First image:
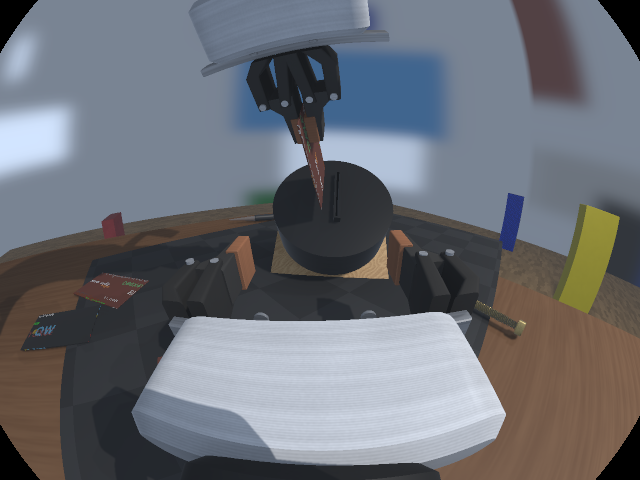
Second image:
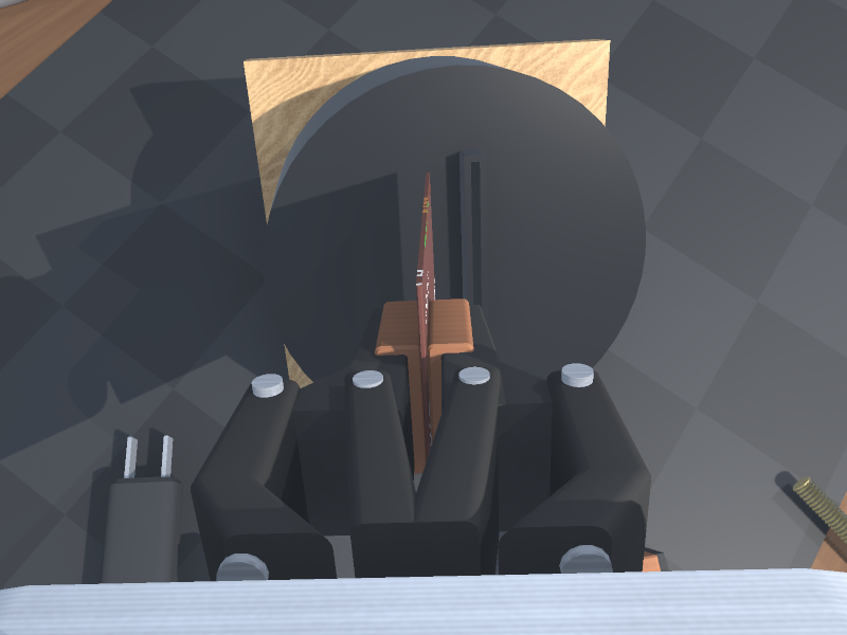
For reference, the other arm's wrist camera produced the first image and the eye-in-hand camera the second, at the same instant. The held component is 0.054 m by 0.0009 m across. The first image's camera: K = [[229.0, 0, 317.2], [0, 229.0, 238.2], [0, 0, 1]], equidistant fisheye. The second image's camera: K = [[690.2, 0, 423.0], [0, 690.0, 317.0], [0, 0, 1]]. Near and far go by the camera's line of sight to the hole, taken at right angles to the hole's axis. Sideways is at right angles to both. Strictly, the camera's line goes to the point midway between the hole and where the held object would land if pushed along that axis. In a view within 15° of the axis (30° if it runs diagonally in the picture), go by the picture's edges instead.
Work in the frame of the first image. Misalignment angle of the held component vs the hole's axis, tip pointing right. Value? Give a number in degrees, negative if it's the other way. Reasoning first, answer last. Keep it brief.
Tip at (323, 187)
50 mm back along its center line: (312, 144)
If it were straight, that would be at (322, 145)
The difference has a component of 9.8 px left
At about 1.29 px/mm, that's 9.8 / 1.29 = 7.6 mm
Its rear end leans asin(7.6 / 50) = 9° that way, so its tip points right
Final answer: 9

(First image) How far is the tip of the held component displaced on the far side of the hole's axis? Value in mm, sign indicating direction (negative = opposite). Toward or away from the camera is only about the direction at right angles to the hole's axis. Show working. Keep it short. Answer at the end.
The first image: tip at (323, 187), hole at (337, 192)
The second image: tip at (432, 267), hole at (476, 257)
Let g be the gap along the axis, d the offset away from the first image's camera, and s the offset to the right in the first image
s ≈ -14.0 mm
In the first image it looks 3.6 mm out along the axis: 0.65 g + 0.76 d + 0.04 s = 3.6
In the second image it looks -4.2 mm out along the axis: 0.38 g - 0.81 d + 0.44 s = -4.2
Solving: g = 6.0 mm, d = 0.4 mm
Final answer: 0.4

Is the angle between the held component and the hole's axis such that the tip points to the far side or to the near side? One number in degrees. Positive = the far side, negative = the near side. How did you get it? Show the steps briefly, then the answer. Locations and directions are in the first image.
Tip at (323, 187)
50 mm back along its center line: (312, 144)
If it were straight, that would be at (322, 145)
The difference has a component of 0.7 px to the far side
At about 0.77 px/mm, that's 0.7 / 0.77 = 0.9 mm
Its rear end leans asin(0.9 / 50) = 1° that way, so its tip points to the near side
Final answer: -1

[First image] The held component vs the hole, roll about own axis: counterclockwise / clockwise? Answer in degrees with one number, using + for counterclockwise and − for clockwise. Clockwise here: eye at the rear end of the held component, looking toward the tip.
0

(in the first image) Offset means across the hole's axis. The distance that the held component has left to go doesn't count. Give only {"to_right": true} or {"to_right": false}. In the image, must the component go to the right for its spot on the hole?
{"to_right": true}

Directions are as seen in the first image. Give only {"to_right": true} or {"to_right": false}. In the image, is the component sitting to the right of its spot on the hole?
{"to_right": false}
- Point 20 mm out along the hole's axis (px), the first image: (338, 177)
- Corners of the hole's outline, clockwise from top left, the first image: (336, 171), (339, 171), (338, 215), (335, 215)
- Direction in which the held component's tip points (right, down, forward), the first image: [0.18, 0.50, 0.85]
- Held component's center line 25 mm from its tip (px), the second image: (431, 300)
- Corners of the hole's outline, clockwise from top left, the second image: (470, 162), (479, 161), (482, 341), (474, 342)
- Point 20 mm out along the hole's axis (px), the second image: (492, 281)
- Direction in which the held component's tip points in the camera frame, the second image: [0.02, -0.40, 0.92]
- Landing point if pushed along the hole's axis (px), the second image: (429, 260)
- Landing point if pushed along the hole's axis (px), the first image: (323, 191)
